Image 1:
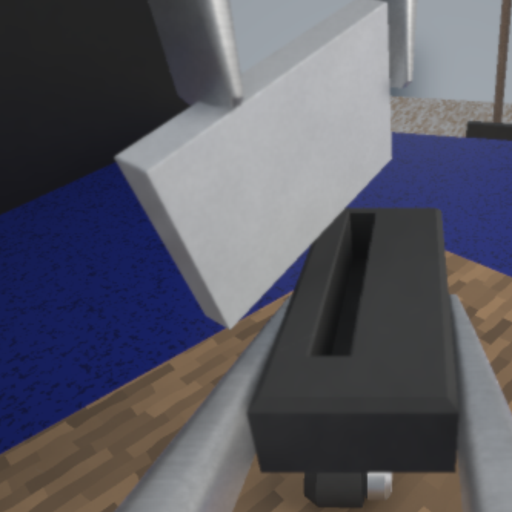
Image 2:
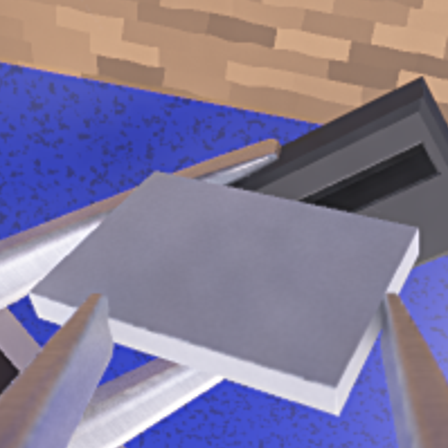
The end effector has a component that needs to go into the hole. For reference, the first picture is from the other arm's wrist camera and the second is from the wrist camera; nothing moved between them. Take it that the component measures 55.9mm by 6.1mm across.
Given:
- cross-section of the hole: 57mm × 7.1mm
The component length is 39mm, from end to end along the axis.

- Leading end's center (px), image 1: [311, 226]
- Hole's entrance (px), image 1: [349, 266]
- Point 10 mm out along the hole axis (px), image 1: [346, 228]
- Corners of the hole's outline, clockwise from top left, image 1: [349, 211], [375, 211], [349, 353], [309, 353]
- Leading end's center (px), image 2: [279, 209]
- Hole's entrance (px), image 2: [305, 215]
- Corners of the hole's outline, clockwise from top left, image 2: [187, 253], [421, 143], [437, 173], [204, 277]
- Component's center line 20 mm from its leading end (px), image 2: [229, 274]
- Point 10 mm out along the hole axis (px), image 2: [298, 238]
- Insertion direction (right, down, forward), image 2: [0.14, -0.46, 0.88]
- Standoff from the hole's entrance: 1.05 cm
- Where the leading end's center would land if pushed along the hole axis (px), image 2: [287, 186]
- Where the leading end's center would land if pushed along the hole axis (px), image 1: [316, 266]
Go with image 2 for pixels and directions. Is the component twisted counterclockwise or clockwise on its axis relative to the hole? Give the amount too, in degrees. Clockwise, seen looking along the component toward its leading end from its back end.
29° clockwise
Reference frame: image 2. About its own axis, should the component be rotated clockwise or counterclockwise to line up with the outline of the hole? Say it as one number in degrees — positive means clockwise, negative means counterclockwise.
-29
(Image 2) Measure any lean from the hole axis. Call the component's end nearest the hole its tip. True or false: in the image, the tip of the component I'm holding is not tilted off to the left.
True
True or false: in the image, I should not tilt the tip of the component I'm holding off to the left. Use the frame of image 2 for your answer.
False
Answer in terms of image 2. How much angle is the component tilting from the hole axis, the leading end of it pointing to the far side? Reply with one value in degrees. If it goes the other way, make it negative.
-16
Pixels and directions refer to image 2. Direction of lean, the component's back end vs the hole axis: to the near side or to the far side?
Far side
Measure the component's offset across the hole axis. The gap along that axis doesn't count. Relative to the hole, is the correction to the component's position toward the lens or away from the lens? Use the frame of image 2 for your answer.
Away from the lens
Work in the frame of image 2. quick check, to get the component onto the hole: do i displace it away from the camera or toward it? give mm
away from the camera, 5.1 mm
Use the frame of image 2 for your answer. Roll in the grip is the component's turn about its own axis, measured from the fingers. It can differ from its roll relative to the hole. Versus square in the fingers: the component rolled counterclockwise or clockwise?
Counterclockwise
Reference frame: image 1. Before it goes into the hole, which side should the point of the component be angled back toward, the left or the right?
It should be angled back toward the left.
